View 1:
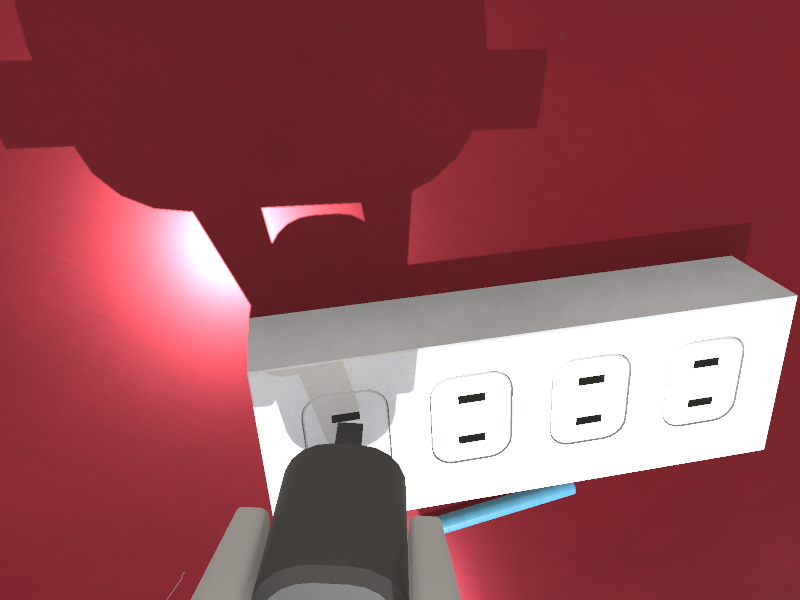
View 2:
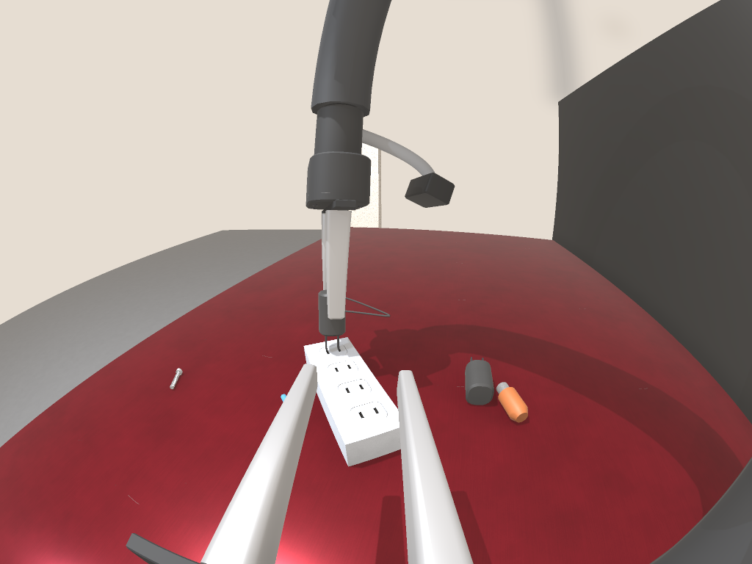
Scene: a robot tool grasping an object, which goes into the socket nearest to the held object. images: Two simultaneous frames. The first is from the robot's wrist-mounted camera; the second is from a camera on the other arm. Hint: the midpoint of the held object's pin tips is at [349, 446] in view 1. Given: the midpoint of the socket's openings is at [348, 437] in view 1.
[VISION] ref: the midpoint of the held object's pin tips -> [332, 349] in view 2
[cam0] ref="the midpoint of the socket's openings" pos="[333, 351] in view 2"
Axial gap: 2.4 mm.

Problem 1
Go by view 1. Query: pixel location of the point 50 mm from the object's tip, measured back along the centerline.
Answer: [333, 589]
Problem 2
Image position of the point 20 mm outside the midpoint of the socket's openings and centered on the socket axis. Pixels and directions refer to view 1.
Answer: [357, 489]
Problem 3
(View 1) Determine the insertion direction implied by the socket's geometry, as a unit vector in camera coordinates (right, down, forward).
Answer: [-0.17, -0.43, 0.89]
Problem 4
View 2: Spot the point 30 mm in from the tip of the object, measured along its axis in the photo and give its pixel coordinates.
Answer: [331, 322]
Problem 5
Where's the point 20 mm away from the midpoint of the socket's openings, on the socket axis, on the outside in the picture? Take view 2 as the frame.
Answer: [331, 334]
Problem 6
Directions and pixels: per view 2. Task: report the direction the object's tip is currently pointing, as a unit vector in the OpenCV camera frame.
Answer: [-0.03, 0.99, 0.16]
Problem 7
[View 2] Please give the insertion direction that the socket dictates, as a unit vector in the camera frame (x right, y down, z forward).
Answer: [0.01, 0.94, 0.35]
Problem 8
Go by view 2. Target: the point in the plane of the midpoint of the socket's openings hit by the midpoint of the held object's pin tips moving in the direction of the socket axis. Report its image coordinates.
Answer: [332, 351]
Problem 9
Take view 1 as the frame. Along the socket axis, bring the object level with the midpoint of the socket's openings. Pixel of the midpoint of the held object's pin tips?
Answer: [348, 441]
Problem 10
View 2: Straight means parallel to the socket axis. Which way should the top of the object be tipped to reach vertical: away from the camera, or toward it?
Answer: toward
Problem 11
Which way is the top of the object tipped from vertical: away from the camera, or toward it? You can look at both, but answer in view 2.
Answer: away
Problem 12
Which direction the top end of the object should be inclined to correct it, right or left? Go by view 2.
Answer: It should be inclined to the left.
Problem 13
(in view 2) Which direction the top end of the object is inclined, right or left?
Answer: It is inclined to the right.
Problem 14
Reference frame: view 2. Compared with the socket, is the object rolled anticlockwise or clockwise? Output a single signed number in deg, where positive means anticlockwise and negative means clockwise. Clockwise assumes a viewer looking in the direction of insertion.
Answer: -8
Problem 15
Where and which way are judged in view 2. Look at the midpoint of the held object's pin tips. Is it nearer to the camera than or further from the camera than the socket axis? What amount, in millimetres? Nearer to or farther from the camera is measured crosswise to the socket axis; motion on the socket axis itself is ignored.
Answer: nearer, 0.2 mm
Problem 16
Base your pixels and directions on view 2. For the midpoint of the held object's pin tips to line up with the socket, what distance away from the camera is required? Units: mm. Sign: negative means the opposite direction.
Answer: 0.2
